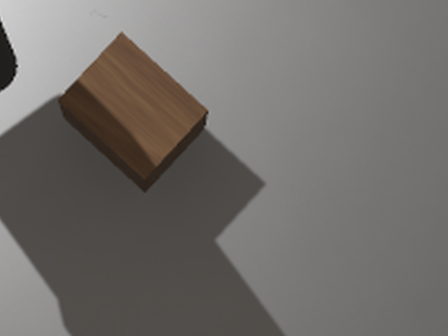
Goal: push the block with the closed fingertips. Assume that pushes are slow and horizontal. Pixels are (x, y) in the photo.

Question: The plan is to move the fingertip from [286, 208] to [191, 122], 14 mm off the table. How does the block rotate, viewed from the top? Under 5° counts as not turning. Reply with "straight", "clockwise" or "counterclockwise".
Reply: counterclockwise
